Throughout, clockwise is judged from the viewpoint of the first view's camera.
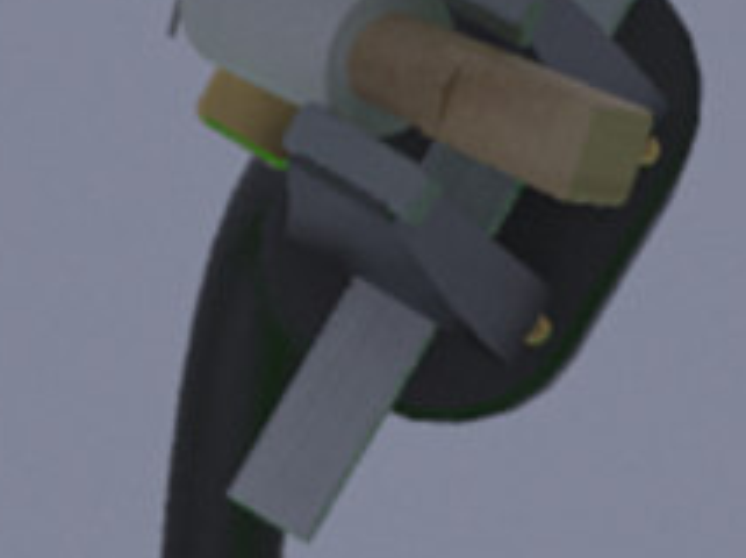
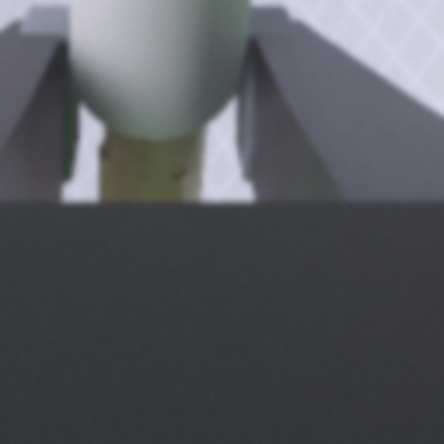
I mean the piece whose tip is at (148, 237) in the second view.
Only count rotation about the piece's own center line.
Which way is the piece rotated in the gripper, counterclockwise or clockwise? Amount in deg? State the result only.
counterclockwise, 19°
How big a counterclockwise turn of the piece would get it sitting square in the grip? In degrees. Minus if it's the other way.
-19
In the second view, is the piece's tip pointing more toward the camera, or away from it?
away
